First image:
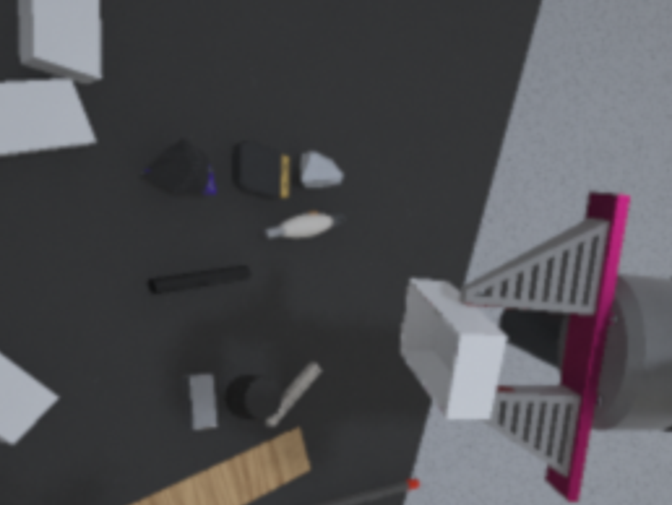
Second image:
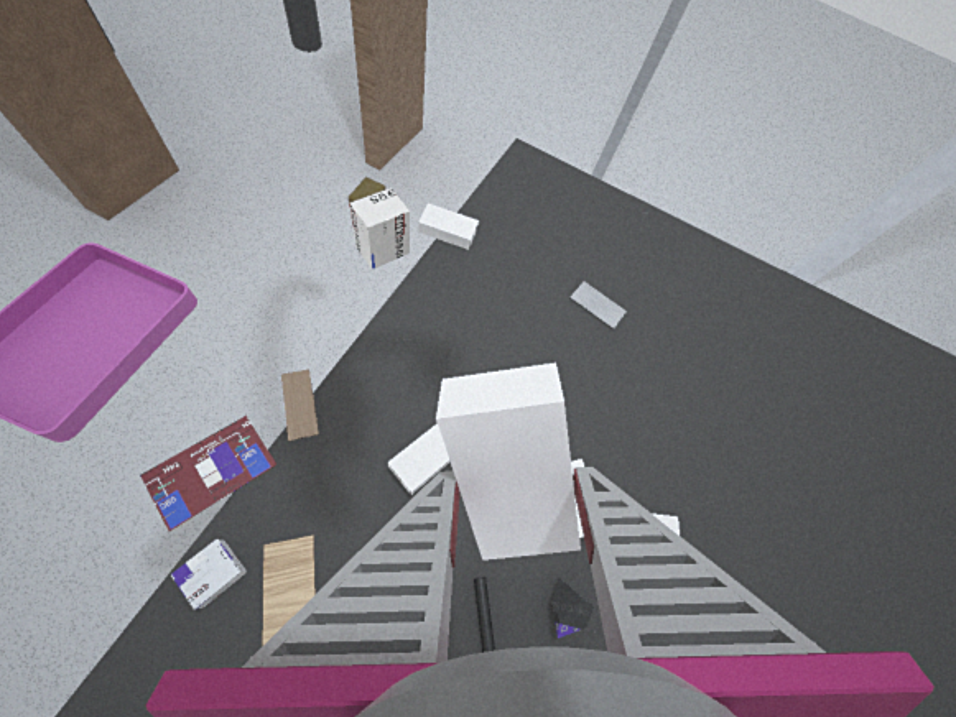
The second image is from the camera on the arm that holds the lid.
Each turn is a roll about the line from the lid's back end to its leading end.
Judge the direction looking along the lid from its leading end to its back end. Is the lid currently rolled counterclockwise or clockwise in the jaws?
clockwise
